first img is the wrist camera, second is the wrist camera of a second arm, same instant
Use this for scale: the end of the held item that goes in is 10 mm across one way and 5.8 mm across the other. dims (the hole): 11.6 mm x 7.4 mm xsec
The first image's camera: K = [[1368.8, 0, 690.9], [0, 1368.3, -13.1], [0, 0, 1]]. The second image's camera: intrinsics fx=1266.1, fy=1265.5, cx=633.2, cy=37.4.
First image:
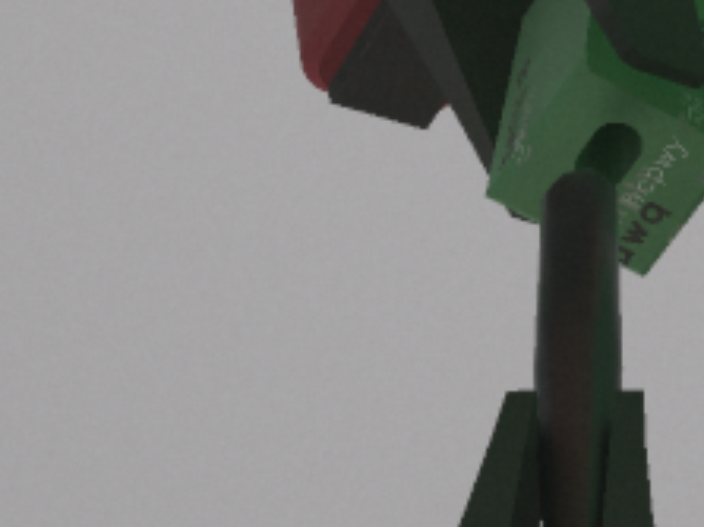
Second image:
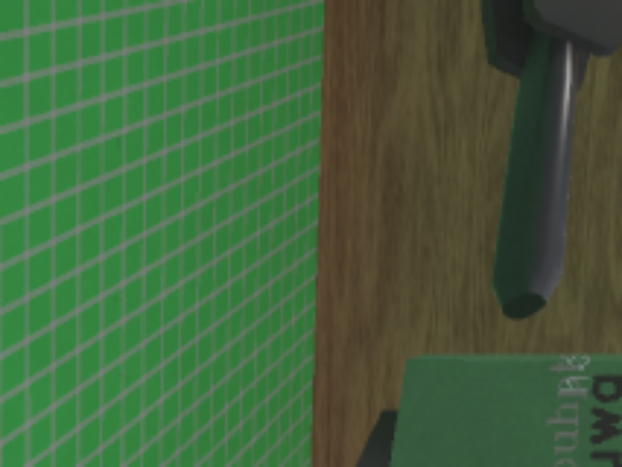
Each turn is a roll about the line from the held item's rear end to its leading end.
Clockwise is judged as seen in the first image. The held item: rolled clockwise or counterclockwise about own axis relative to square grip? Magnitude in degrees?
13.5° counterclockwise
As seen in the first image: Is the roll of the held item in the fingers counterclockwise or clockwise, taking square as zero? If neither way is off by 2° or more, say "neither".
counterclockwise
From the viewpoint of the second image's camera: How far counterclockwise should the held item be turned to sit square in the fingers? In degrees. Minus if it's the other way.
13.5
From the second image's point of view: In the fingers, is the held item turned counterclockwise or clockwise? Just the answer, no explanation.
clockwise
